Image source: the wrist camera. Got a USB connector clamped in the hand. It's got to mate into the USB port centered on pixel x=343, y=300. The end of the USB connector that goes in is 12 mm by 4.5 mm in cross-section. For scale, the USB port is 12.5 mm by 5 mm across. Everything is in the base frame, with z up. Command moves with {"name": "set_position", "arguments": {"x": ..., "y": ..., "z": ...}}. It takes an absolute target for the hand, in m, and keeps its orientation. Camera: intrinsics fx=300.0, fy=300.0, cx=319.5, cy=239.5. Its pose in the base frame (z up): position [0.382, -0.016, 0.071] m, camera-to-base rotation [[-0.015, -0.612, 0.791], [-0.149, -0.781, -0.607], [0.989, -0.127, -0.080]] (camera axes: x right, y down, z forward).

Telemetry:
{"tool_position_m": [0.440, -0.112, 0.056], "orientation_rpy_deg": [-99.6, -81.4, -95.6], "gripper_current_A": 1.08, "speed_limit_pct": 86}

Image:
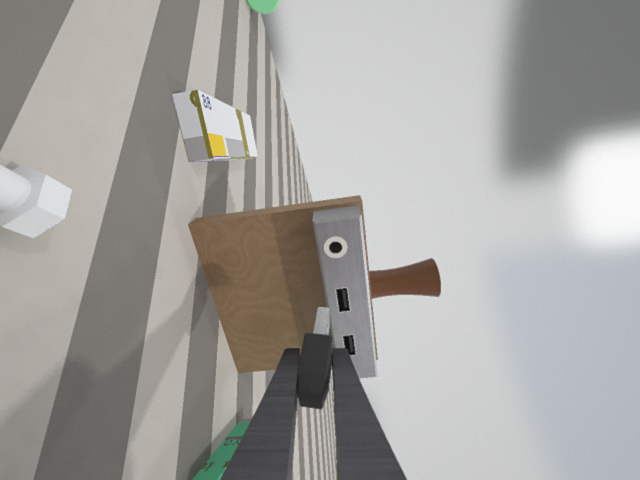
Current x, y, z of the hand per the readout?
[0.440, -0.112, 0.056]
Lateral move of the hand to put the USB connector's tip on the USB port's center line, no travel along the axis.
{"name": "set_position", "arguments": {"x": 0.438, "y": -0.118, "z": 0.064}}
